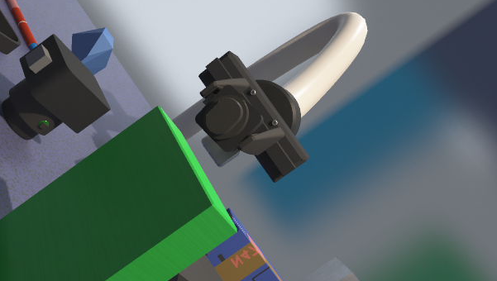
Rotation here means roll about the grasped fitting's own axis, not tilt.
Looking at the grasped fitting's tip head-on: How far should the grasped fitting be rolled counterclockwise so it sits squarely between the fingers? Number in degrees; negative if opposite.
-9.3
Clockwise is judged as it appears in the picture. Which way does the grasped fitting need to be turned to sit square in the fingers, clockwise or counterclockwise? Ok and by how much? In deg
Clockwise, 9.3°
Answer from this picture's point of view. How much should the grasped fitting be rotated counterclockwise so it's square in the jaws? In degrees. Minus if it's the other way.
-9.3
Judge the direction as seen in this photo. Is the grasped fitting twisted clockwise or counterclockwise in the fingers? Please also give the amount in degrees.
Counterclockwise, 9.3°
